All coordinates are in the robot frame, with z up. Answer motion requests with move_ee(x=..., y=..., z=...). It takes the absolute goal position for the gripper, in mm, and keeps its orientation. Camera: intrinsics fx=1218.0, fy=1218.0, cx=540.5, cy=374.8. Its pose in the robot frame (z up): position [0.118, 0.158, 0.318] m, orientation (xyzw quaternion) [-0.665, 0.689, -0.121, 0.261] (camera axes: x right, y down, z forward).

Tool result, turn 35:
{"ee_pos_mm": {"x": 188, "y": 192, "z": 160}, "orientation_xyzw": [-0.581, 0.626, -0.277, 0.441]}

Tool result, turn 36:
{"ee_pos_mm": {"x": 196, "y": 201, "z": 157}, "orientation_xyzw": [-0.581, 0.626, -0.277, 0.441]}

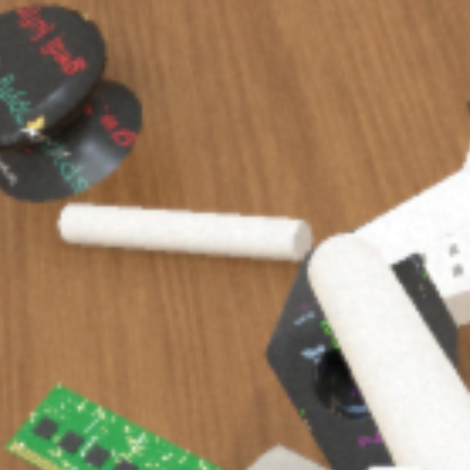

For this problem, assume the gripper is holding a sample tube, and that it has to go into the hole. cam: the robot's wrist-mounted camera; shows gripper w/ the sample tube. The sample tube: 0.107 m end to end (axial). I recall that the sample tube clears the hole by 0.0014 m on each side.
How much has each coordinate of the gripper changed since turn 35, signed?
{"x": 8, "y": 9, "z": -3}
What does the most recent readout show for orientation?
[-0.581, 0.626, -0.277, 0.441]
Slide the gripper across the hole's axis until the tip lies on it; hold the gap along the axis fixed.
move_ee(x=177, y=207, z=131)
